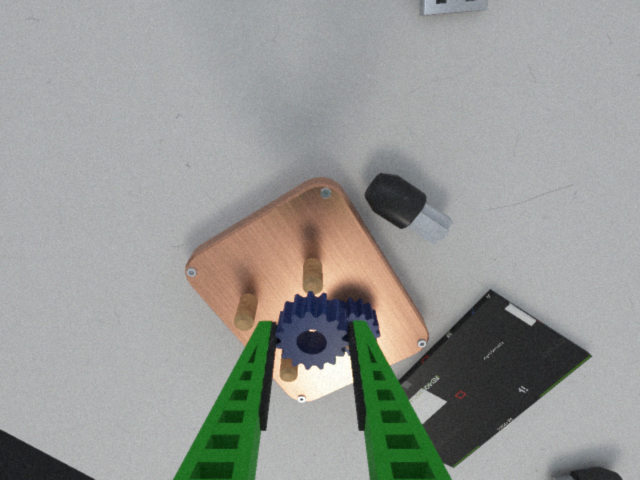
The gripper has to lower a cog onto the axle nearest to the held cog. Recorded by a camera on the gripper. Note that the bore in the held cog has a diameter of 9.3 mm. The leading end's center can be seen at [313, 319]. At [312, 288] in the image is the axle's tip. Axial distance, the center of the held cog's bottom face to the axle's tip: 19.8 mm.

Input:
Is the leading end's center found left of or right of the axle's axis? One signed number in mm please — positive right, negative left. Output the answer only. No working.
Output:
0.2

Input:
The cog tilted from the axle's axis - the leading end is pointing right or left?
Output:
Right

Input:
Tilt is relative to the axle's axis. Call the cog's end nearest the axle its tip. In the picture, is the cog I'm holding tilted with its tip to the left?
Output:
No

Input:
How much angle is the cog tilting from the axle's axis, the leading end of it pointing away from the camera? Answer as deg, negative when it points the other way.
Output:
0

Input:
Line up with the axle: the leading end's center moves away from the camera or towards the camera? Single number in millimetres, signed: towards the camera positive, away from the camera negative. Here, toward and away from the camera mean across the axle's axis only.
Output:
-0.4
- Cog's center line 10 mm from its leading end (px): [311, 339]
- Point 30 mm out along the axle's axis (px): [312, 340]
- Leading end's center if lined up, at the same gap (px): [312, 320]
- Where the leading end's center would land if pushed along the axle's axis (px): [313, 287]
